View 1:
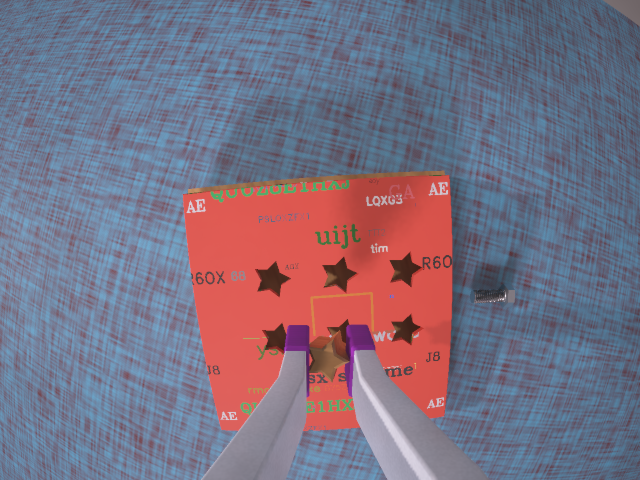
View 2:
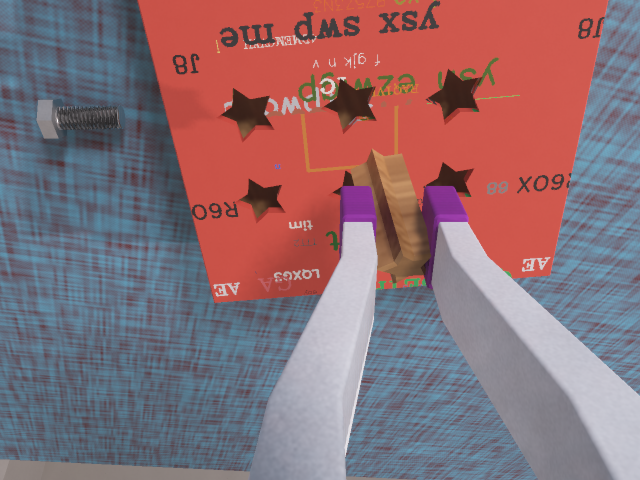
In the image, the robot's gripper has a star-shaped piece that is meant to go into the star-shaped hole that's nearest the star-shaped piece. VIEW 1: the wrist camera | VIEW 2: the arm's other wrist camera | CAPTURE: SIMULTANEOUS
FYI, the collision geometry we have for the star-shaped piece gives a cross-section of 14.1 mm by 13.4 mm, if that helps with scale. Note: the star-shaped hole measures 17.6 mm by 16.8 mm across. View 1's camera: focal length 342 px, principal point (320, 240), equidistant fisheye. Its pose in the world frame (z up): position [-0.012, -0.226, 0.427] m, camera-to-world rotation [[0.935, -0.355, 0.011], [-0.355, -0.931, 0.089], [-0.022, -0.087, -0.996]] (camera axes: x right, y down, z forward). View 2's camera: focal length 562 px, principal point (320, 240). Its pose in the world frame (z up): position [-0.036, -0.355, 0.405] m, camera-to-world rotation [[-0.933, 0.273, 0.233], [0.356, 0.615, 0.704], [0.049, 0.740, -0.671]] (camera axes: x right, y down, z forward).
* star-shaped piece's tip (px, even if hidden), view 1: (334, 346)
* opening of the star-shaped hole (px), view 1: (342, 336)
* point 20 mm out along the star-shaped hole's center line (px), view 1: (345, 354)
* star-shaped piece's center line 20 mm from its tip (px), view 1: (329, 354)
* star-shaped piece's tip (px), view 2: (377, 165)
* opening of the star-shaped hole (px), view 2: (351, 106)
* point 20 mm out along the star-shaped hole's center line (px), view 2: (357, 135)
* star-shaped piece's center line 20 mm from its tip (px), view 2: (393, 222)
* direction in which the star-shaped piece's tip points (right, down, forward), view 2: [-0.15, -0.79, 0.60]
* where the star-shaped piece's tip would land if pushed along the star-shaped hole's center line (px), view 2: (367, 124)
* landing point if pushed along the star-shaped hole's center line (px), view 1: (332, 324)
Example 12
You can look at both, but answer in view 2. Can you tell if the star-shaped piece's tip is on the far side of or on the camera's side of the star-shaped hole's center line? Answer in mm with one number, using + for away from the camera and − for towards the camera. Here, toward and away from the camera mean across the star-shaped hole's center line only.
+7
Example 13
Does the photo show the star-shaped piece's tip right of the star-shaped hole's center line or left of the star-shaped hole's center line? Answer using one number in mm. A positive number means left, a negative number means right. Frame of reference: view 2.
-3
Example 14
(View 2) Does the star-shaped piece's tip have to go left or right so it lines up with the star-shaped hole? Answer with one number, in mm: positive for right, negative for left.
-3
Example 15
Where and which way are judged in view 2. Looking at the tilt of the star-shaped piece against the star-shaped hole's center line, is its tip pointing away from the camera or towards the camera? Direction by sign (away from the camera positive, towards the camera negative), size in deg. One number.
-18
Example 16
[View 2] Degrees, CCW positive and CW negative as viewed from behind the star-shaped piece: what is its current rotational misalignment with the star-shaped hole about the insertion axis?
-5°
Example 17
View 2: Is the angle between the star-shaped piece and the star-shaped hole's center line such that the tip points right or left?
left
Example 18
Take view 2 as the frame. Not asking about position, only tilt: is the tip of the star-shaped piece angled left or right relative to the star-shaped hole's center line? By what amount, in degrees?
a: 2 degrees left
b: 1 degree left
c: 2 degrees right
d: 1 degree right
a
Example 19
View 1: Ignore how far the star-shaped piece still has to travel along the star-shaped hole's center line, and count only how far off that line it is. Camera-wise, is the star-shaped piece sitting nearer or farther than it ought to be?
nearer
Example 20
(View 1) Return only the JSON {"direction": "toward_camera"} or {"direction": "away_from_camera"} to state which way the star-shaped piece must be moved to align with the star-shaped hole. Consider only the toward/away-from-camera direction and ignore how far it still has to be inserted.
{"direction": "away_from_camera"}
